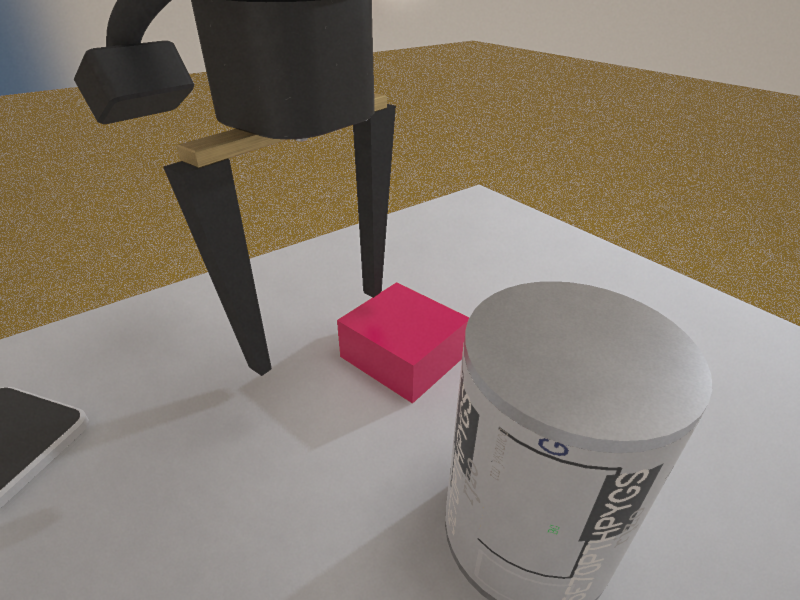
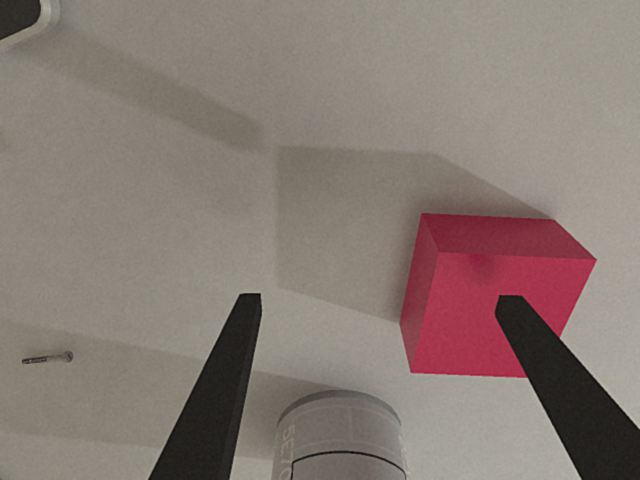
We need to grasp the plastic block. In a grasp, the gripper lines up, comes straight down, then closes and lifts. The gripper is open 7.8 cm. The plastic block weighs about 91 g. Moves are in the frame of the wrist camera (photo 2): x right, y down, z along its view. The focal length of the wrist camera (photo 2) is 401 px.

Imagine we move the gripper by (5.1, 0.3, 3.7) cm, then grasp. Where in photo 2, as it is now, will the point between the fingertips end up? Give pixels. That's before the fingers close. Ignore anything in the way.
(485, 294)

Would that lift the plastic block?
Yes.
